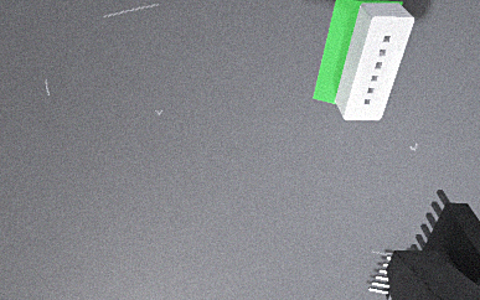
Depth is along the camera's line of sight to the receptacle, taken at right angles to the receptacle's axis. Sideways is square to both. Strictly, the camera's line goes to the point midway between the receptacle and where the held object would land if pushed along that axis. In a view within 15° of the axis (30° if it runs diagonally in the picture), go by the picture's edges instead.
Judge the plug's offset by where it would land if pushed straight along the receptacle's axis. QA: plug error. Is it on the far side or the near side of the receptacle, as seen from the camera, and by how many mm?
Far side, 16 mm

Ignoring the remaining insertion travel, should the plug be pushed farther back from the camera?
No.
